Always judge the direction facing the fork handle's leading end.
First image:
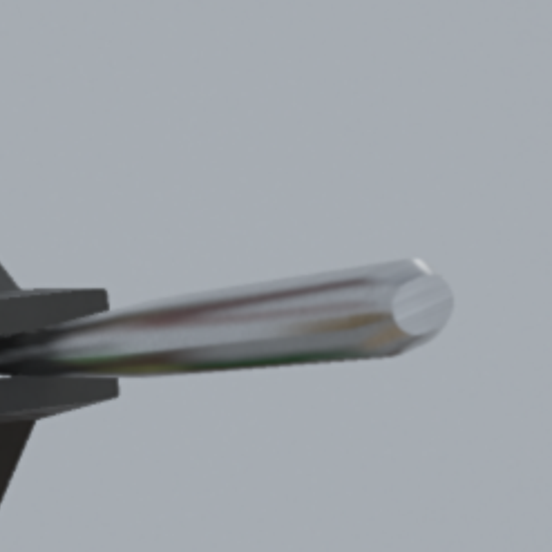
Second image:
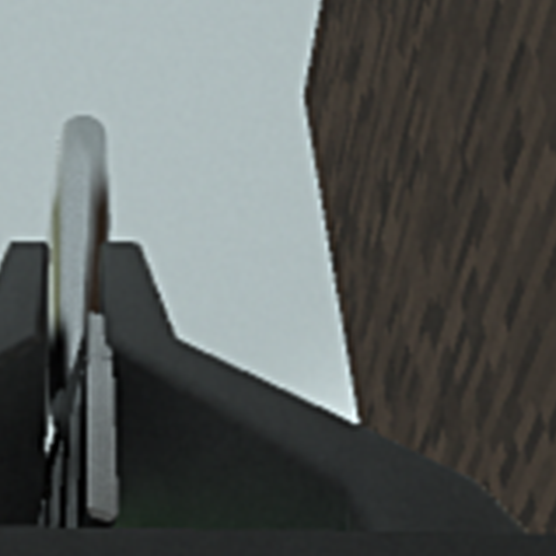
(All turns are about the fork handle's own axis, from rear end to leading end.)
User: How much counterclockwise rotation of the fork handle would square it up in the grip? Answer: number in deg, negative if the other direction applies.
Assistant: -15
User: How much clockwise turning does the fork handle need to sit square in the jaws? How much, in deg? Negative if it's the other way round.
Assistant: 15
